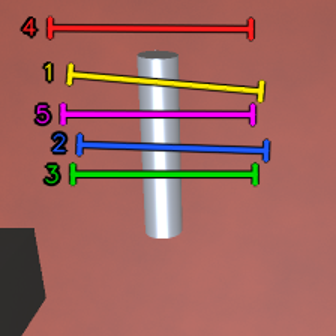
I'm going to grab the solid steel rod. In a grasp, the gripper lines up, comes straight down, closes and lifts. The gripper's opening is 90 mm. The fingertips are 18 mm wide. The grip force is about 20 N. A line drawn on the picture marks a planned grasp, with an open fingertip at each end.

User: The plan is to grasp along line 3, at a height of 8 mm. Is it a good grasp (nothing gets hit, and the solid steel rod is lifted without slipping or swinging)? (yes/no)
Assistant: yes
